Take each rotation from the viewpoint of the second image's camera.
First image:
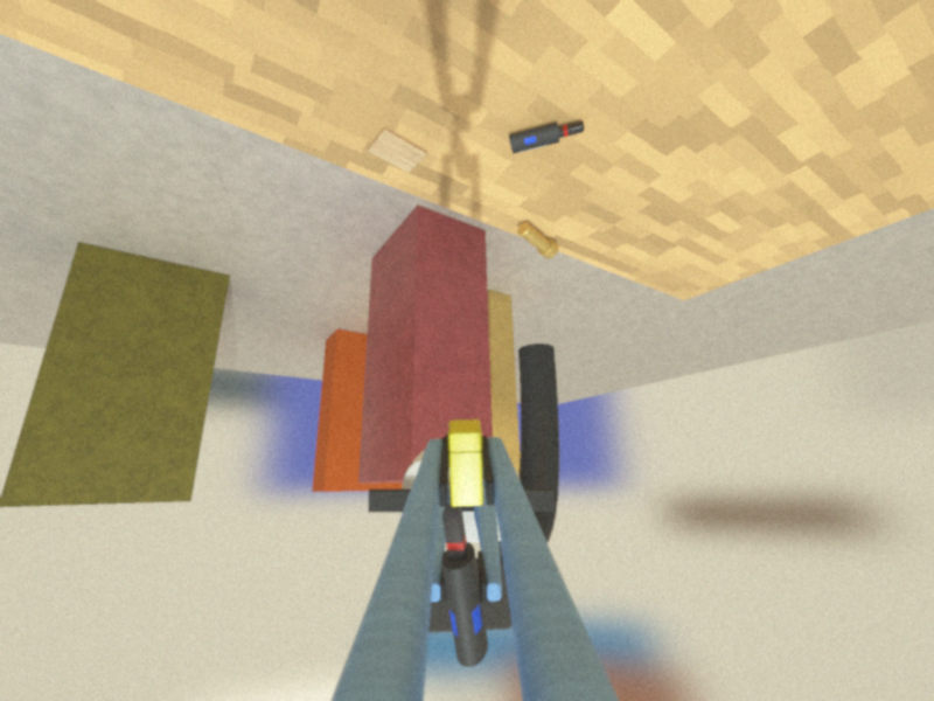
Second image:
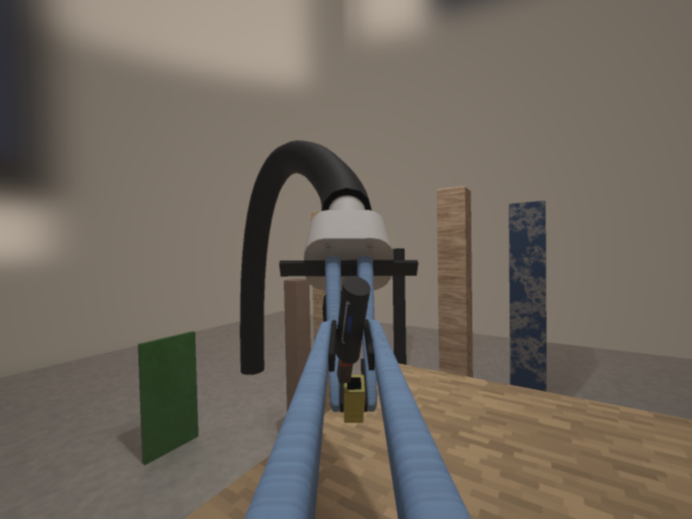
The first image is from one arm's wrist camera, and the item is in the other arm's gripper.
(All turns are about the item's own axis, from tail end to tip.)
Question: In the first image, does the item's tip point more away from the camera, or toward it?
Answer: toward
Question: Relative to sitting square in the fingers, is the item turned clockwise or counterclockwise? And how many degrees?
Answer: counterclockwise, 12 degrees
